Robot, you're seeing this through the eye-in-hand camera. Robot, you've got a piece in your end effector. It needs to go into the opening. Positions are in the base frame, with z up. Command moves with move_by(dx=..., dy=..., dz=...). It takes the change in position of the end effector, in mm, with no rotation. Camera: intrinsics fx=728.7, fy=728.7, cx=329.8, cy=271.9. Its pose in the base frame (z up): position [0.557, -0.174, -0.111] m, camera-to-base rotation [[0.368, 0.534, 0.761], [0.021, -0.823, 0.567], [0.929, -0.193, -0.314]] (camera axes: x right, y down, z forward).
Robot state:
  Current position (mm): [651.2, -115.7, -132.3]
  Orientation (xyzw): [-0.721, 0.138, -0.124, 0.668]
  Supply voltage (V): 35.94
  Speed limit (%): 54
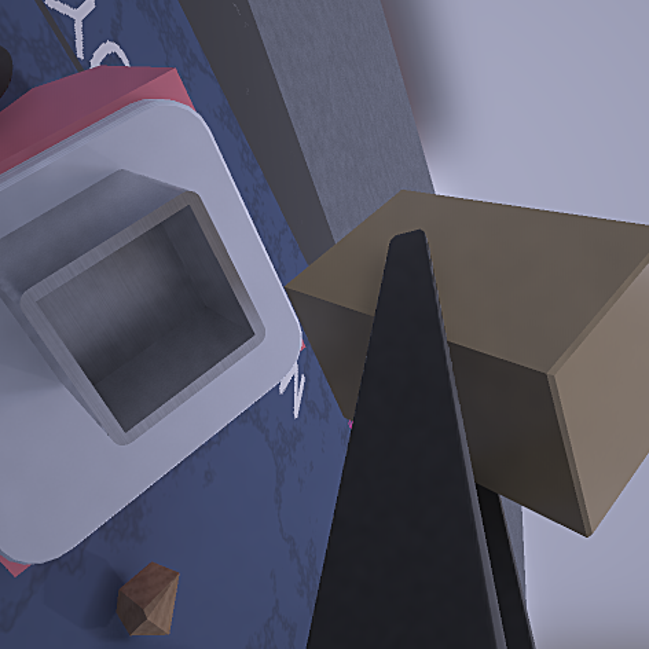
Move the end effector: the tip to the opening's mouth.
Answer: move_by(dx=-8.9, dy=-1.2, dz=-35.3)
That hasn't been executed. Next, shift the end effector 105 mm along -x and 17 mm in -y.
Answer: move_by(dx=-105.0, dy=-17.0, dz=0.0)
